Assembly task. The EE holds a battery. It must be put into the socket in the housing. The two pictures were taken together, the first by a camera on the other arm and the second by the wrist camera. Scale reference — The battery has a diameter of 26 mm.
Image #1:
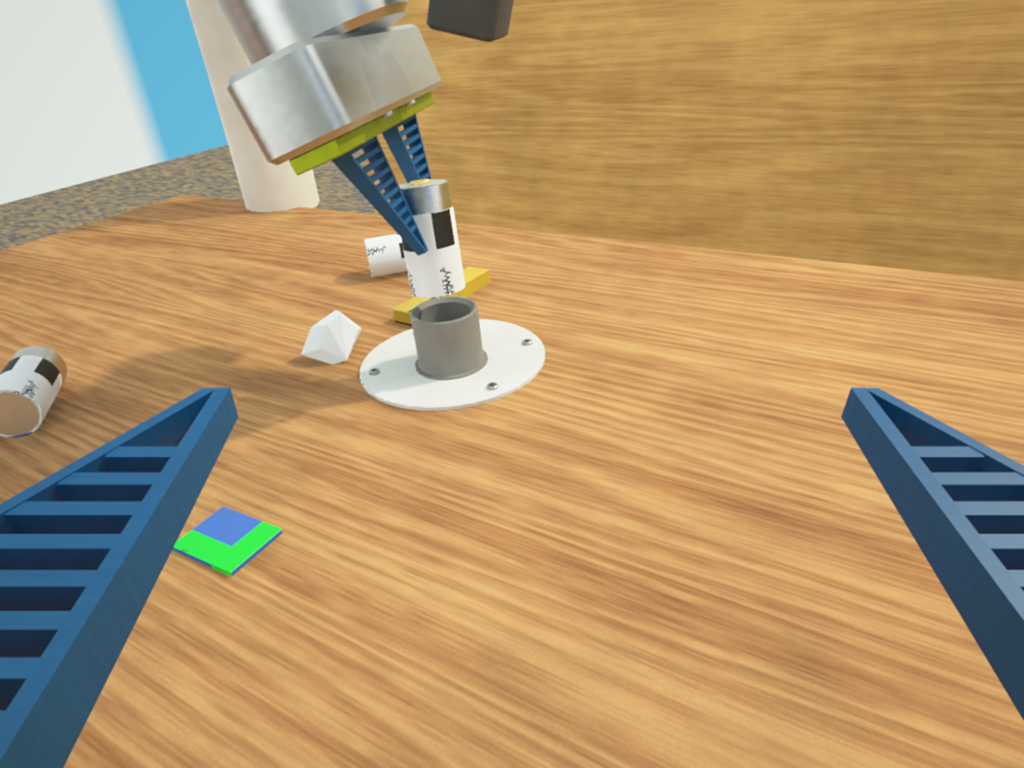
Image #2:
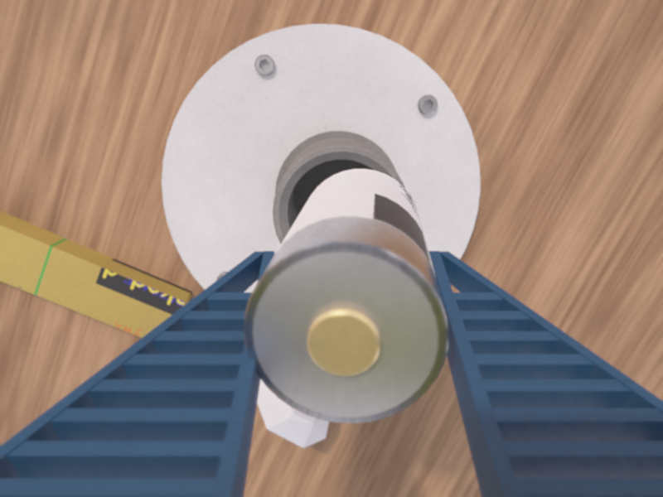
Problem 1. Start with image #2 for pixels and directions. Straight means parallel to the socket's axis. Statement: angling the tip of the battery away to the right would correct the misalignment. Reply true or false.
false

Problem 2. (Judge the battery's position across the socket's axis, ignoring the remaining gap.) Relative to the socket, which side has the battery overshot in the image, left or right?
Right

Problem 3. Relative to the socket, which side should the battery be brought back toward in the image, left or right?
Left

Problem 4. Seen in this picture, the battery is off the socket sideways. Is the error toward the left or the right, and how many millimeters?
Toward the right, 4 mm

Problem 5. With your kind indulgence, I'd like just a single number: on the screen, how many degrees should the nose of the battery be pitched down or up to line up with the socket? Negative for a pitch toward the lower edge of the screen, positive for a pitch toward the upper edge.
-3.2°
